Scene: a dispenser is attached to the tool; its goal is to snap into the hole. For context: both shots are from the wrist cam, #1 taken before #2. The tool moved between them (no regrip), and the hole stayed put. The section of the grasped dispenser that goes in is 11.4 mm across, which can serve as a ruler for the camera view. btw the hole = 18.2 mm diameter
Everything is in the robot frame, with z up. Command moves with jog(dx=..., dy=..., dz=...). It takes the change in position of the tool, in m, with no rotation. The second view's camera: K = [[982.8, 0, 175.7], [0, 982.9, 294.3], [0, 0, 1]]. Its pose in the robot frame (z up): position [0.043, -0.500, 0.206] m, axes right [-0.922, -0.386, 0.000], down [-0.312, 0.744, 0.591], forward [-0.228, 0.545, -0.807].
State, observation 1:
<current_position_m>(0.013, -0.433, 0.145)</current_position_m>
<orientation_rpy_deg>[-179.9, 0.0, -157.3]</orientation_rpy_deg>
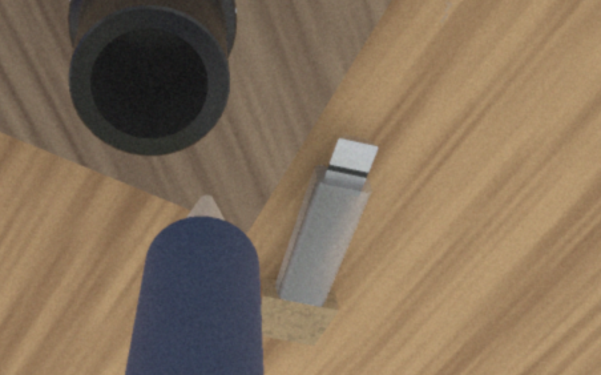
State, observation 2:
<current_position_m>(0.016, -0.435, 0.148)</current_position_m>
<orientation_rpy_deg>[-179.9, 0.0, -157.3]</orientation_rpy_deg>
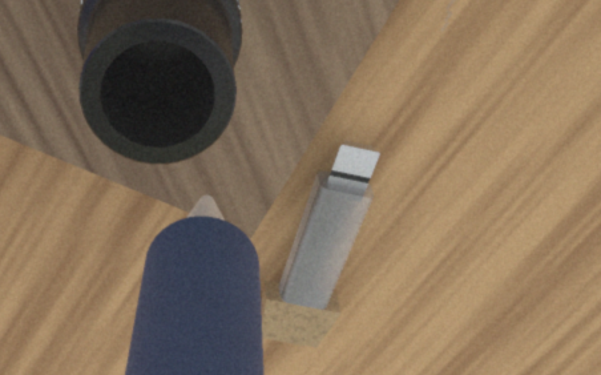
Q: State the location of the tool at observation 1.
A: (0.013, -0.433, 0.145)

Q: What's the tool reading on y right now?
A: -0.435 m
